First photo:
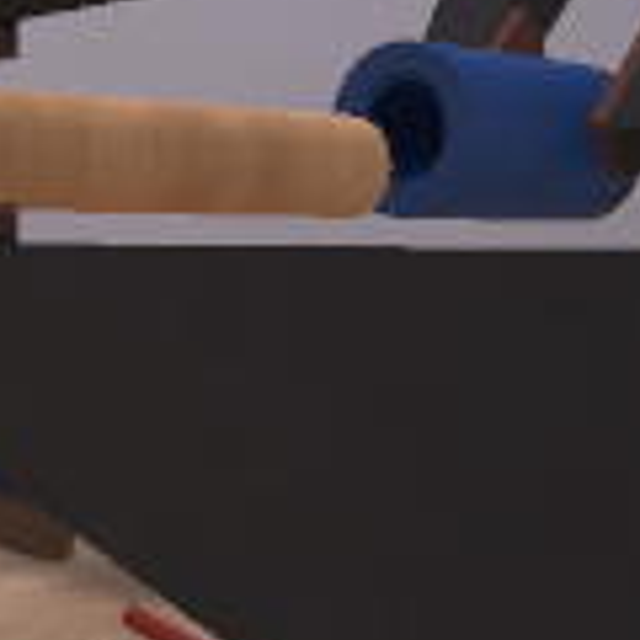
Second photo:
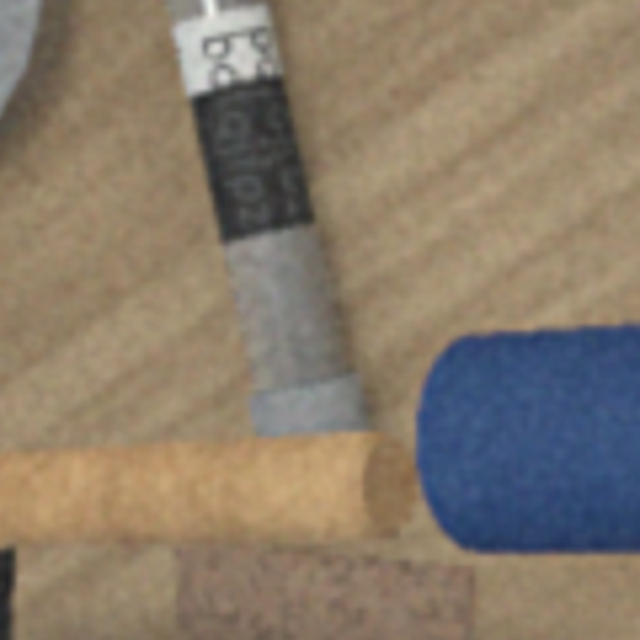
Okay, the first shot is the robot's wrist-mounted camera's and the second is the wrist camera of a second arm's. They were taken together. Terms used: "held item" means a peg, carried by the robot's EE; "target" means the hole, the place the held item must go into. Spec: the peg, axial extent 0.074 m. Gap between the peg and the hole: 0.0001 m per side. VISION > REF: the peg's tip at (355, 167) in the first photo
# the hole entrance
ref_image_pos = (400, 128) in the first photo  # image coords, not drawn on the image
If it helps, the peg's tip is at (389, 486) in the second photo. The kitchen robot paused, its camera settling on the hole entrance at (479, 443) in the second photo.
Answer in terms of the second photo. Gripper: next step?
Move the peg 0.3 cm toward the top of the picture and 0.3 cm nearer to the camera. Then slide it straight in.
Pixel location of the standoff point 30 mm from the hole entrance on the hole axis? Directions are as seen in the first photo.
(156, 110)
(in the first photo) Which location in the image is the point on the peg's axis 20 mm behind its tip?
(189, 158)
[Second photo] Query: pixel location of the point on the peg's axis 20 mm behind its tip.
(173, 493)
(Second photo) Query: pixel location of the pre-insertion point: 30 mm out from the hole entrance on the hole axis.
(139, 454)
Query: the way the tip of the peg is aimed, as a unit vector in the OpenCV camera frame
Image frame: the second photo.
[0.81, -0.01, -0.58]
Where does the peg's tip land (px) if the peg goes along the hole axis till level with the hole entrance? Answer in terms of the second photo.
(509, 484)
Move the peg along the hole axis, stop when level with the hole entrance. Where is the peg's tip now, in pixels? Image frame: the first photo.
(426, 171)
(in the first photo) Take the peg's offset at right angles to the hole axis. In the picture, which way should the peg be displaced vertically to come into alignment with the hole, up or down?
Up
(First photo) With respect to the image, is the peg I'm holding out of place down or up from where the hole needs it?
down
